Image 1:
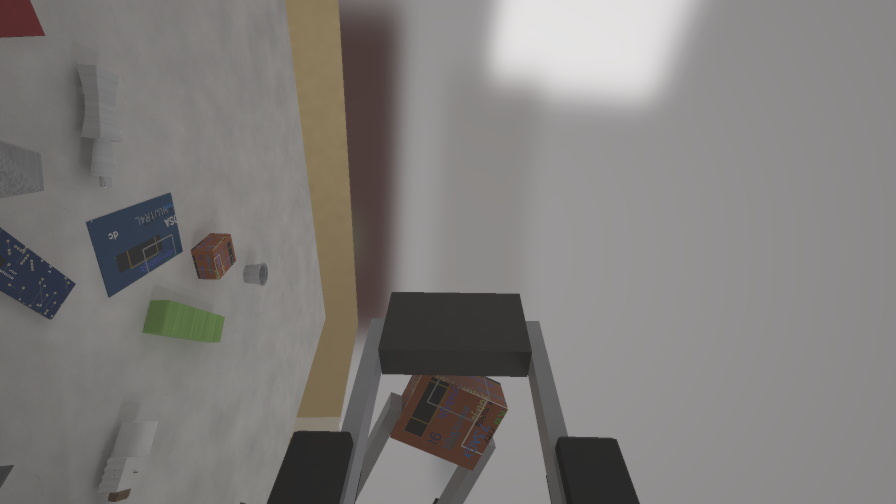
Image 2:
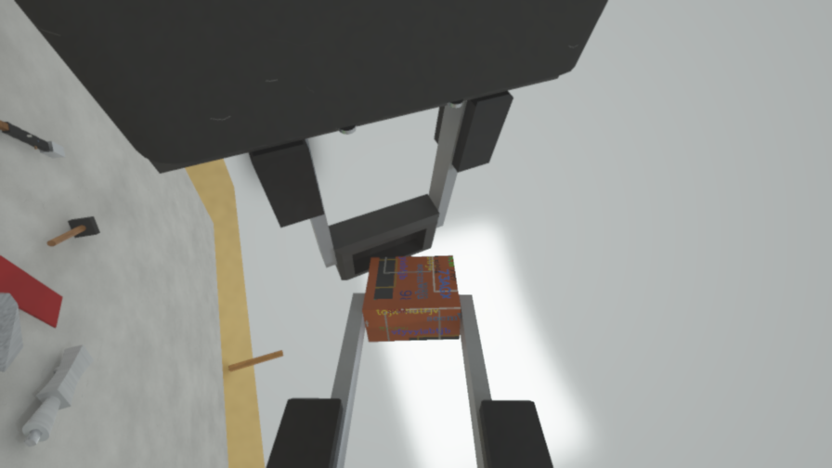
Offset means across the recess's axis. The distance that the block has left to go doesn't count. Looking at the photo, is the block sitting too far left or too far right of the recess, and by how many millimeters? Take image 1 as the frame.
Too far right, 4.9 mm
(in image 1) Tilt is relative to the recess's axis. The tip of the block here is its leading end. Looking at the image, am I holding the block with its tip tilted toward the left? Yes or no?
No
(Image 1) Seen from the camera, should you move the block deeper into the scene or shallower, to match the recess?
Deeper
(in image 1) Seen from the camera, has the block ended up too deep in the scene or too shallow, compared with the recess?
Too shallow
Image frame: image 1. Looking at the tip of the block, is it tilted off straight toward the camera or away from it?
Away
